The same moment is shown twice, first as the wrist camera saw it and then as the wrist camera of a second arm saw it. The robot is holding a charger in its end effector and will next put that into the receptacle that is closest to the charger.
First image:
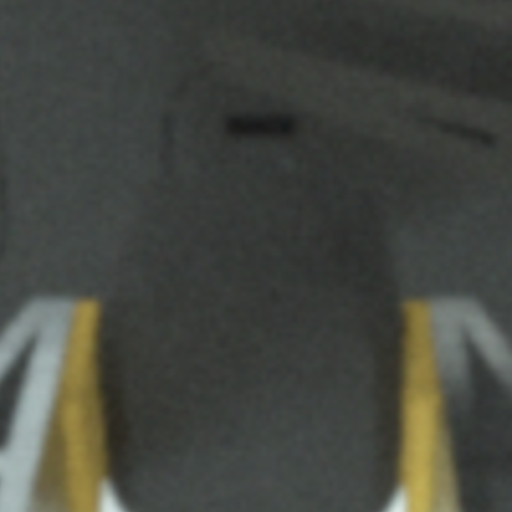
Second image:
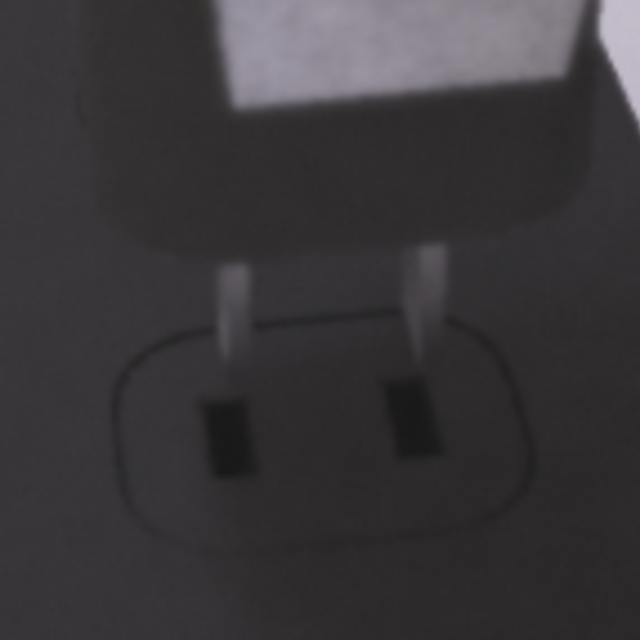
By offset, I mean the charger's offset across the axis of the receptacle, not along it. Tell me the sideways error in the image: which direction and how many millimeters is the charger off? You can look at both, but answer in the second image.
Right, 1 mm

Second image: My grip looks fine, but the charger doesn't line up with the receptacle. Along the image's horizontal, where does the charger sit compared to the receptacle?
To the right of it.
